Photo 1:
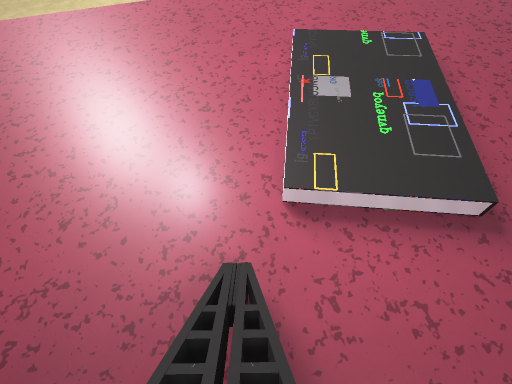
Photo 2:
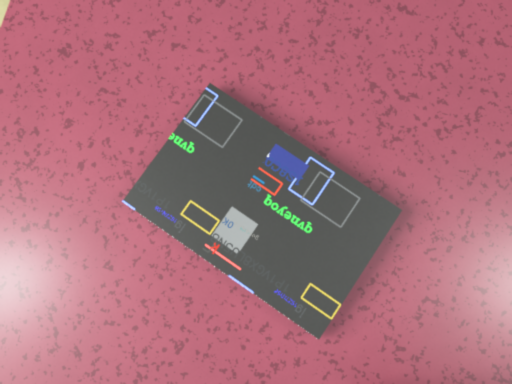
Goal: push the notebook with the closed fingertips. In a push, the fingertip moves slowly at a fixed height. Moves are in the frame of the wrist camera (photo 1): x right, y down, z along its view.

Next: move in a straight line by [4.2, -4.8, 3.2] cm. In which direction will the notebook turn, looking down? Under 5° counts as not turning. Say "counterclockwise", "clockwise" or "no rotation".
no rotation
